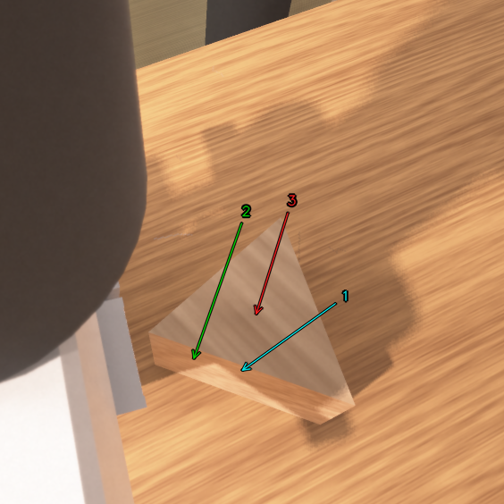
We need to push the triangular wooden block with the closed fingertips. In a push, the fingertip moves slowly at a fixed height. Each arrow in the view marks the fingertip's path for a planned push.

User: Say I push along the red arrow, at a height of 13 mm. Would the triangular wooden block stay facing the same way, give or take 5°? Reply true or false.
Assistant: false
